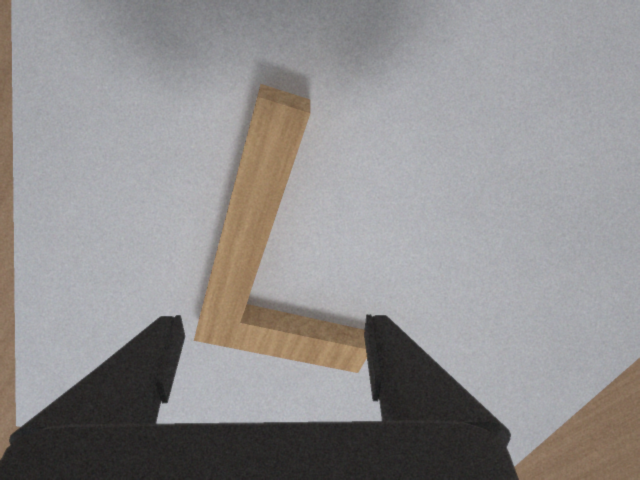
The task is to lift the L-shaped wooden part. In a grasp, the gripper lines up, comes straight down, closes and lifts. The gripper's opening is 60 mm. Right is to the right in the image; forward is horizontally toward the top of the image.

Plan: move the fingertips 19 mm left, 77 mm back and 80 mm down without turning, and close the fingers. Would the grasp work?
No

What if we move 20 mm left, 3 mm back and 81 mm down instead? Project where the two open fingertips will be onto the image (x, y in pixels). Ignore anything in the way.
[177, 203] and [305, 203]

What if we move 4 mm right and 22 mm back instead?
[204, 367] and [371, 366]

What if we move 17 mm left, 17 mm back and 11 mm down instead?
[151, 336] and [314, 335]

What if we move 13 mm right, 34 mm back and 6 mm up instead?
[233, 403] and [398, 402]
